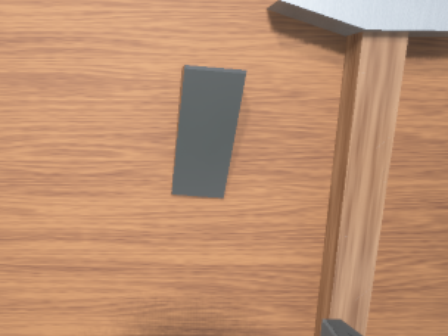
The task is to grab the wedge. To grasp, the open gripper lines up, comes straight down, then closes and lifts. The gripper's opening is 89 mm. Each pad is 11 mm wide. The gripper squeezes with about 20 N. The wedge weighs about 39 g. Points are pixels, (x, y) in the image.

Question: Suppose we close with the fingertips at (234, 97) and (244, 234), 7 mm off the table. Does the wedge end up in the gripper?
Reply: No.
